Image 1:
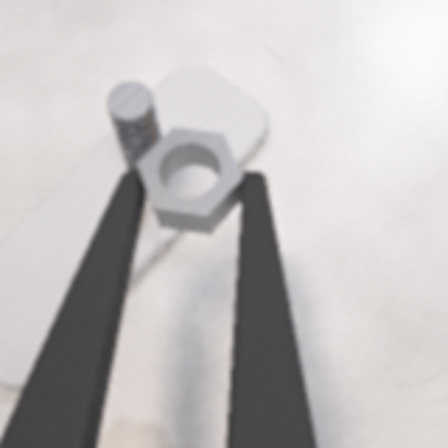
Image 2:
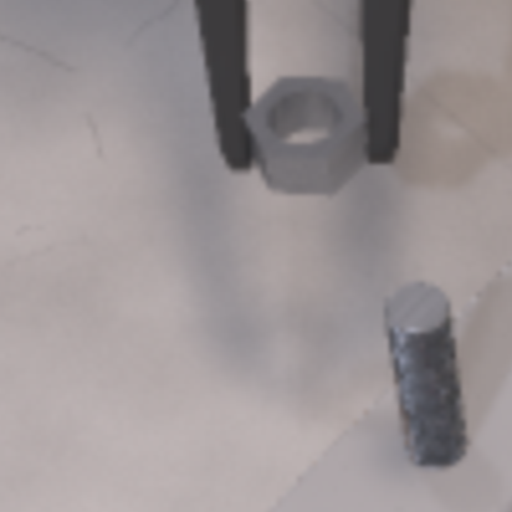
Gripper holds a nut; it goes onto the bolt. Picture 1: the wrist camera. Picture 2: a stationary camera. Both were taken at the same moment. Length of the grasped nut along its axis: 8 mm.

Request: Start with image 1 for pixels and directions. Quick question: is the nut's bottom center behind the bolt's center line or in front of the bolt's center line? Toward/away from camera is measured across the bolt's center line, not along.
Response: in front
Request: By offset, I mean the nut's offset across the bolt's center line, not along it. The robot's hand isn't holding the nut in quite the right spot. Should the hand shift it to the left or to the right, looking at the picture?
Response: It should shift it to the left.
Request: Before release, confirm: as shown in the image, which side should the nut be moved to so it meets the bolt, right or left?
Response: Left
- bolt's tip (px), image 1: (128, 99)
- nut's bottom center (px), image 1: (193, 191)
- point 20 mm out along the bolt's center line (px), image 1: (112, 41)
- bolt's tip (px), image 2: (416, 306)
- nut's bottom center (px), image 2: (310, 155)
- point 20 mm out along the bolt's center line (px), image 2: (404, 216)
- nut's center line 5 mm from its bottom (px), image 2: (306, 132)
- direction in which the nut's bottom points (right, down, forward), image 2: [0.01, 0.59, 0.81]
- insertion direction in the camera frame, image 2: [0.01, 0.59, 0.81]
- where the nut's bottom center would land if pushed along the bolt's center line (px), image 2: (316, 188)
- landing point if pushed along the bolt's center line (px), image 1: (197, 208)
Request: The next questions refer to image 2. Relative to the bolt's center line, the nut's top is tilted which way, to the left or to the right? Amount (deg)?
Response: 0.0°
